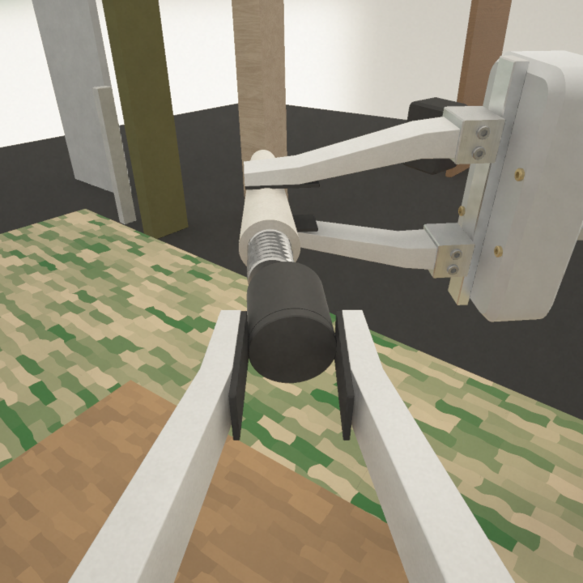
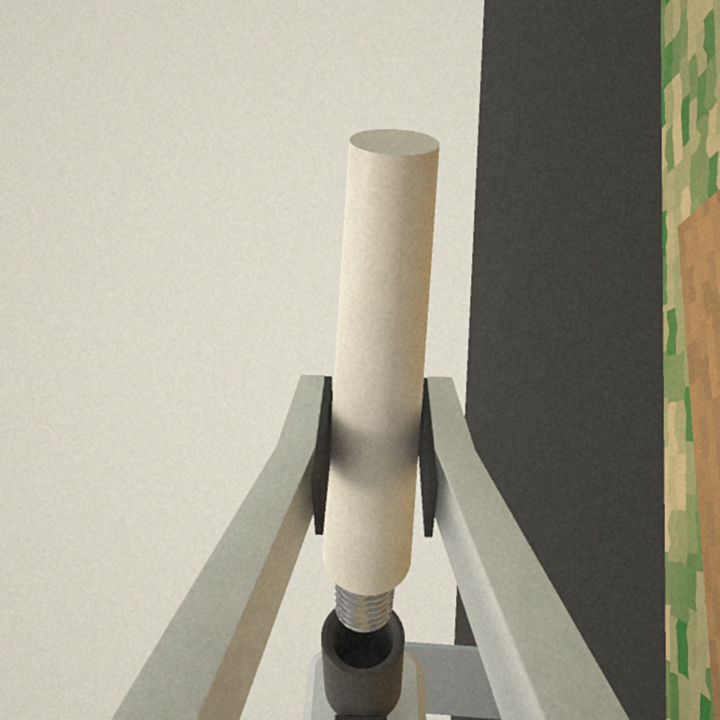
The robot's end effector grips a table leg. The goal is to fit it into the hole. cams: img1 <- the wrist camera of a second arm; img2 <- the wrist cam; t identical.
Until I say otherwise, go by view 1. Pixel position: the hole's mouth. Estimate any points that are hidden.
(285, 293)
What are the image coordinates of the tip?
(272, 280)
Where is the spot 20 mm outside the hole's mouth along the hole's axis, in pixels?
(280, 260)
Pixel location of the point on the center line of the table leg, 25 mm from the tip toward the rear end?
(269, 244)
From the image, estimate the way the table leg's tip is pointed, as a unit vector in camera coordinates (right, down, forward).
[0.07, 0.53, -0.85]
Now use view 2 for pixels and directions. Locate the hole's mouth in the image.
(362, 634)
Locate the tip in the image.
(363, 605)
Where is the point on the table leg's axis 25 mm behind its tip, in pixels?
(367, 547)
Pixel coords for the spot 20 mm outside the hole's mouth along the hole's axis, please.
(362, 590)
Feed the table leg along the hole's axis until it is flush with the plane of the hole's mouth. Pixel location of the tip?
(363, 622)
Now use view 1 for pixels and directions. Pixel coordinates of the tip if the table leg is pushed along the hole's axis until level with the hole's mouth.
(273, 294)
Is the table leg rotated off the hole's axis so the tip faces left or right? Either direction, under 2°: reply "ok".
ok
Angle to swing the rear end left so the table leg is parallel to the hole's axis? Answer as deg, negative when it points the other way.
0.8
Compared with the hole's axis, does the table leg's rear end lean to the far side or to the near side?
Far side
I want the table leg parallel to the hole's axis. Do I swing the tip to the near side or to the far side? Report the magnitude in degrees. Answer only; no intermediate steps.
2.3° to the far side
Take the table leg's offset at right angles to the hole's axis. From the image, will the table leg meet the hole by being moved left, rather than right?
No
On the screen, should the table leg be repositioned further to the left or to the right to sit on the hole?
It should be repositioned further to the right.
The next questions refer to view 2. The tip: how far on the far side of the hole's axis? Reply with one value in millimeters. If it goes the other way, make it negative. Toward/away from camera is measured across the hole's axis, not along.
3.4
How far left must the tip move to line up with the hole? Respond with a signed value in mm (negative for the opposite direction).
0.3
